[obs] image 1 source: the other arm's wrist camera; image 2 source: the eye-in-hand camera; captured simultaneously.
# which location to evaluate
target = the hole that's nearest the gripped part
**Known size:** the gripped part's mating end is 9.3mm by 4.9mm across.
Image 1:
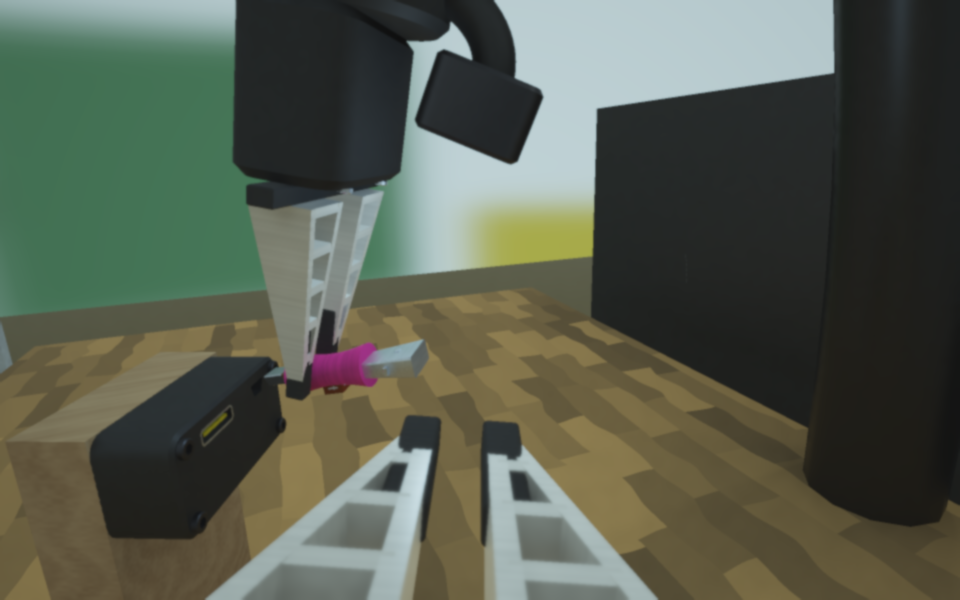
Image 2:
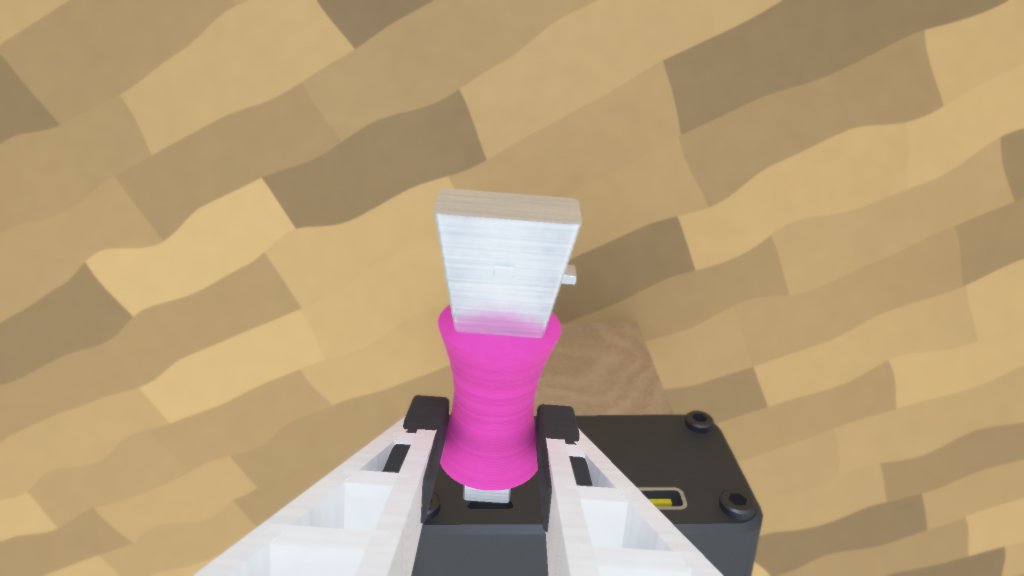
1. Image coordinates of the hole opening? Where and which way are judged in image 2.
[491, 499]
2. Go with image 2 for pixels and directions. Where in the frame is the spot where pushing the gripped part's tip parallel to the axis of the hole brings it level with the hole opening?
[488, 515]
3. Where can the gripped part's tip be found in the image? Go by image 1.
[271, 377]
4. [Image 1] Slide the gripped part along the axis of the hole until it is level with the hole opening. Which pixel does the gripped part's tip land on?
[256, 377]
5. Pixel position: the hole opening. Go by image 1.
[257, 387]
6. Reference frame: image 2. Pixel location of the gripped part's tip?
[487, 491]
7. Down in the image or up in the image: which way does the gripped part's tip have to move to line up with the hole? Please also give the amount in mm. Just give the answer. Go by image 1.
down, 4 mm
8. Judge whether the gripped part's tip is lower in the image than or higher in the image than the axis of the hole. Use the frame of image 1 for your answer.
higher
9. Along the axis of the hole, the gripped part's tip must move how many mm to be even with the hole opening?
6 mm
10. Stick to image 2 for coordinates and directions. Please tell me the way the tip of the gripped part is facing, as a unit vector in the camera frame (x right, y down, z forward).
[-0.07, 0.84, 0.54]
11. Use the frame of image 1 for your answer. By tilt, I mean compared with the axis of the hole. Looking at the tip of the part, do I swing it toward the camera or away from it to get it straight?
Toward
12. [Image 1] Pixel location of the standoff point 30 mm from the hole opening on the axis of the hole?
[330, 387]
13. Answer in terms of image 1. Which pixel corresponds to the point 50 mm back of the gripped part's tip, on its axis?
[388, 362]
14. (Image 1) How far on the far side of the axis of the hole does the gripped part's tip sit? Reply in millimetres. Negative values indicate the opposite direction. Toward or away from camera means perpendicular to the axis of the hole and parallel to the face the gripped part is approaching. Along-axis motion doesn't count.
-2
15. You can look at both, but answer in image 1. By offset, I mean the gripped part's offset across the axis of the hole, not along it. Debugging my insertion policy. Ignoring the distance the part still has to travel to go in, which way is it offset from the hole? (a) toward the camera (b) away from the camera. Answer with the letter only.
a
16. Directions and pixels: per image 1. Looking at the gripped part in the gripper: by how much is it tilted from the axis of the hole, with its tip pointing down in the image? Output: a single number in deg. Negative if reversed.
6
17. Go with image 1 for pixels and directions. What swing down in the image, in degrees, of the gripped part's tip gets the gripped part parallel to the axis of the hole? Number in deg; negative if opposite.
-6
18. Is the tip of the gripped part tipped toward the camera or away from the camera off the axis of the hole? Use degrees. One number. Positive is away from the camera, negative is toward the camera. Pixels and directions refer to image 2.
11
